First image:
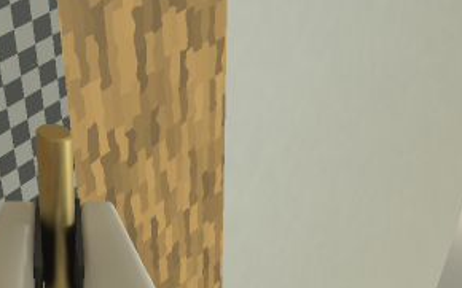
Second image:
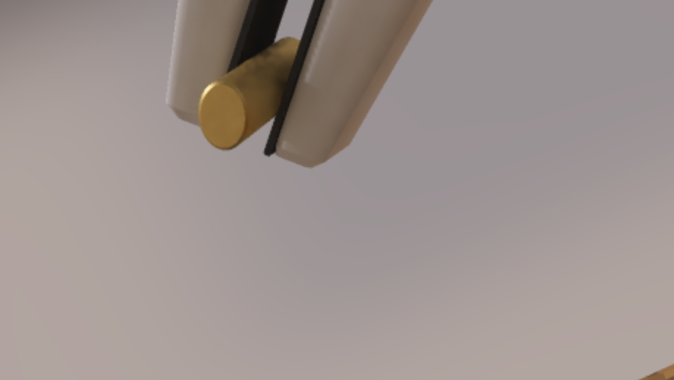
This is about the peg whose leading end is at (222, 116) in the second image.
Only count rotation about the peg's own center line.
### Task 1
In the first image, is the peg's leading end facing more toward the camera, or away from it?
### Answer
toward
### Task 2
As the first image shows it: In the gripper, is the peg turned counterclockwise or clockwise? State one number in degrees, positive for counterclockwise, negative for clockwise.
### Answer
21
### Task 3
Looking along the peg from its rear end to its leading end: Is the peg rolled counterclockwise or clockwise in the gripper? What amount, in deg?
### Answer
clockwise, 21 degrees
